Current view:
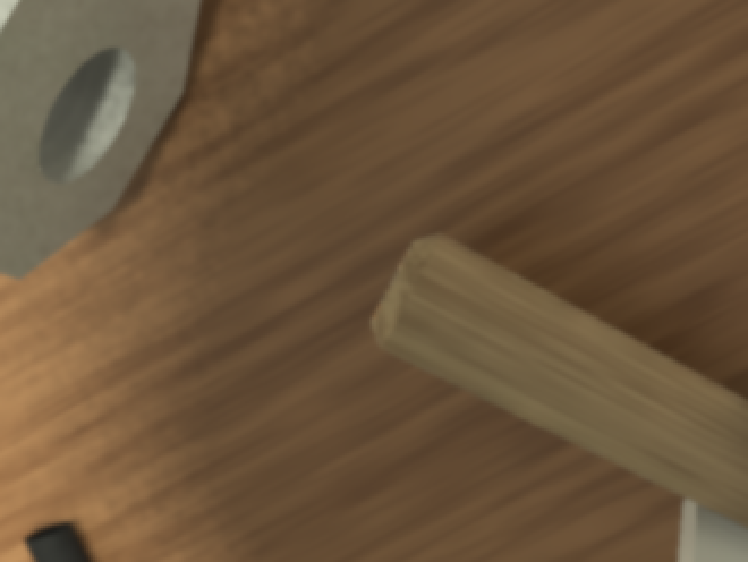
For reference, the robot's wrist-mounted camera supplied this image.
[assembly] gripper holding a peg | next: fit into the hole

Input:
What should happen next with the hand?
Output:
Tilt the peg's back end 10° nearer to the camera, pivoting on its tip. Move the peg 6.0 mm nearer to the camera. Then slide it straight in.
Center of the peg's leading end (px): [392, 281]
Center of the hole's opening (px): [89, 116]
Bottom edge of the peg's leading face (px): [370, 323]
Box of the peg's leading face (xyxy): [371, 240, 414, 323]
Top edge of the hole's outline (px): [125, 50]
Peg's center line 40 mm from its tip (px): [702, 441]
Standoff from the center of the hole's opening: 30.9 mm
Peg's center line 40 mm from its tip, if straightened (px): [712, 452]
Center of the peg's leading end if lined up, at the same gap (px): [385, 275]
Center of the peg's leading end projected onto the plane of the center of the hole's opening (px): [111, 131]
